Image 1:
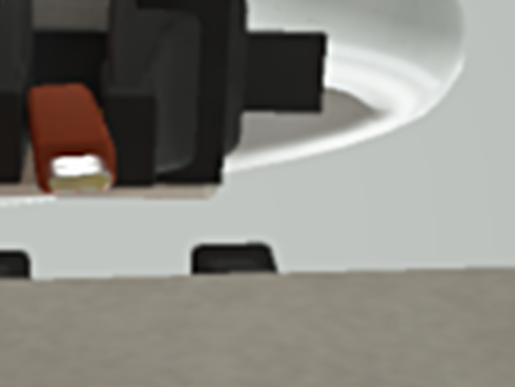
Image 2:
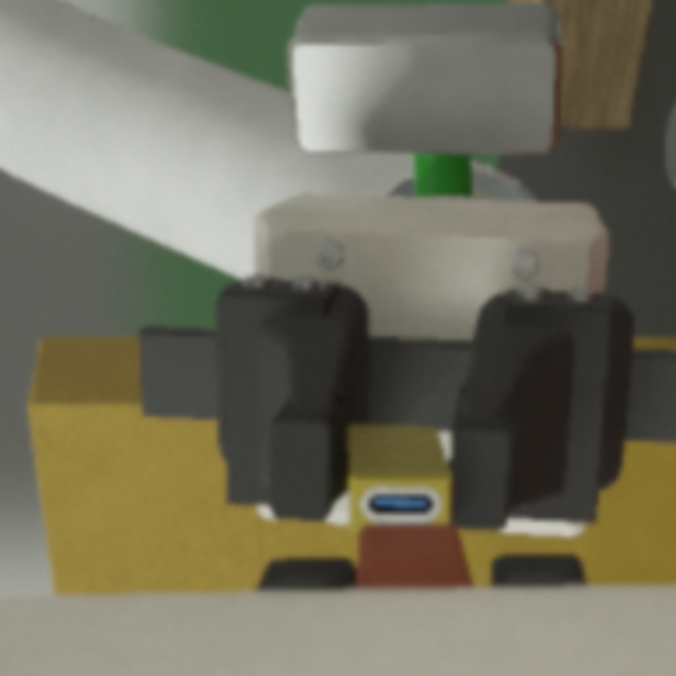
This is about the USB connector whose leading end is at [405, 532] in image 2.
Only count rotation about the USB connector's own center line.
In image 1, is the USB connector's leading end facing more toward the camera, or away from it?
Toward
